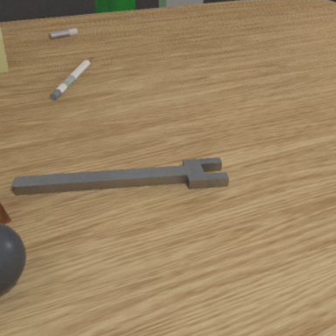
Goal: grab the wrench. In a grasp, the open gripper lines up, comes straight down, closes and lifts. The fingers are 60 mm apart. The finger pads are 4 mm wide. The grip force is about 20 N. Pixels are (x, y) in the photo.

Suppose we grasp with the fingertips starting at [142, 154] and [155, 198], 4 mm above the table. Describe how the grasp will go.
It's held firmly, and lifts cleanly.
